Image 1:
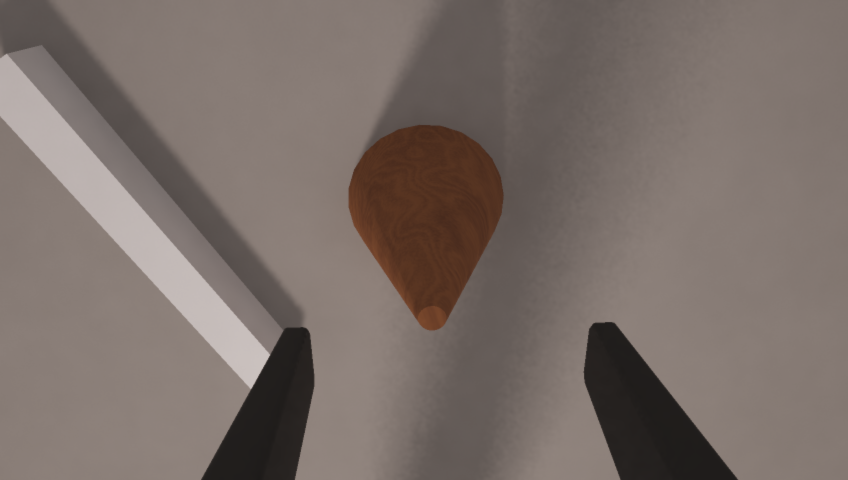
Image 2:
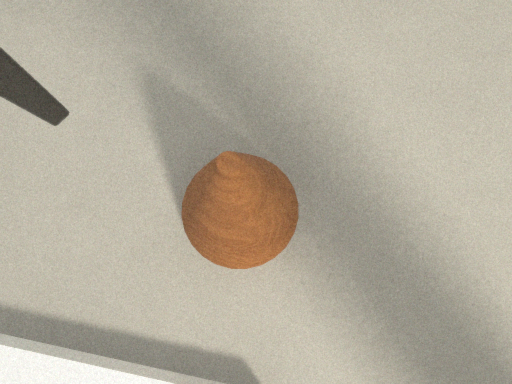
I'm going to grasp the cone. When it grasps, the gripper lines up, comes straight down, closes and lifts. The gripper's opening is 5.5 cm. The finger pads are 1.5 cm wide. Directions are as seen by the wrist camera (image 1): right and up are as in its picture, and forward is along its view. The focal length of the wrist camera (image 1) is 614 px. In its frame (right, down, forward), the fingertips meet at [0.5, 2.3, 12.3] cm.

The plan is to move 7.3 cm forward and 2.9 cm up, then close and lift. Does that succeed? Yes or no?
No

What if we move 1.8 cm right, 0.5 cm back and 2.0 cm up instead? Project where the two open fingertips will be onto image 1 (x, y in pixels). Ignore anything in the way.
[403, 254] and [688, 250]

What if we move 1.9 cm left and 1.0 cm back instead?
[198, 365] and [496, 360]
